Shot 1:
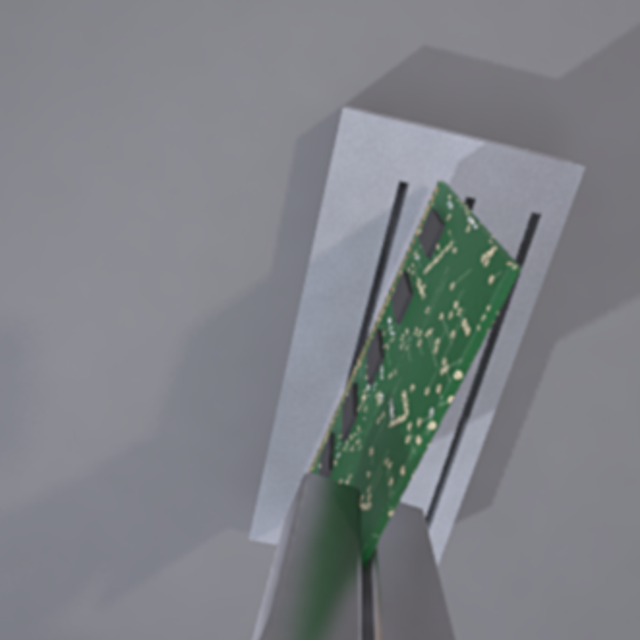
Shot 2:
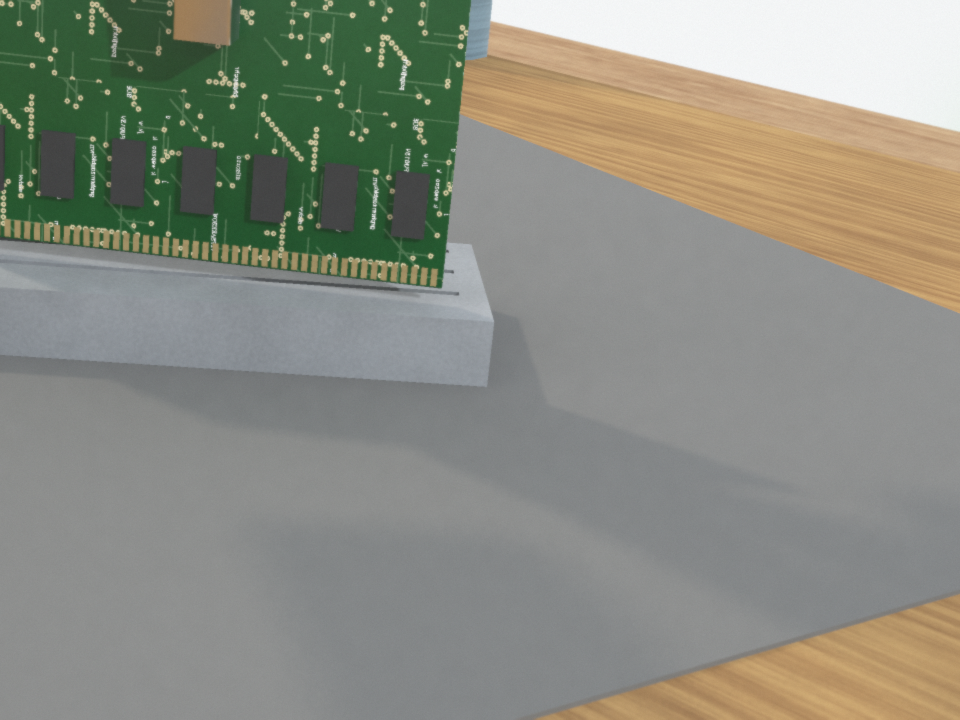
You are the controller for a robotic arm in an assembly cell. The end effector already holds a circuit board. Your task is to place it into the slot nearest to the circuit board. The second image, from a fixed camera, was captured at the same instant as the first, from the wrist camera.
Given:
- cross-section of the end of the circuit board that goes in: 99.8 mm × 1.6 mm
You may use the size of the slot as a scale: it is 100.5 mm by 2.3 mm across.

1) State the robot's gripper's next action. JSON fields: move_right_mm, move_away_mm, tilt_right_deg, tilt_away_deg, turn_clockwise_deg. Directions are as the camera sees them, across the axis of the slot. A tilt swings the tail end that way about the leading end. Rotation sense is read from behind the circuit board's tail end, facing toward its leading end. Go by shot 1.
{"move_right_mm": -0.8, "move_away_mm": 3.4, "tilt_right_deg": 0, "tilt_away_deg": 0, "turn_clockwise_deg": -8}
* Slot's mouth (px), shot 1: (352, 379)
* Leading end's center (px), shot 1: (355, 373)
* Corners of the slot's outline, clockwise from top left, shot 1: (396, 189), (407, 191), (316, 529), (308, 528)
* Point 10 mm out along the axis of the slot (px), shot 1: (351, 401)
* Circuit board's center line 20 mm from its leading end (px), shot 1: (355, 421)
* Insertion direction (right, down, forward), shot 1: [0.00, -0.34, 0.94]
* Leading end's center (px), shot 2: (195, 259)
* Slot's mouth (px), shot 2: (211, 276)
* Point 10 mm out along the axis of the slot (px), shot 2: (214, 228)
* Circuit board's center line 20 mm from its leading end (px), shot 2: (200, 162)
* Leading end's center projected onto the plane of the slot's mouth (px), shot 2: (194, 274)
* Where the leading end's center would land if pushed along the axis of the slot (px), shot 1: (355, 367)
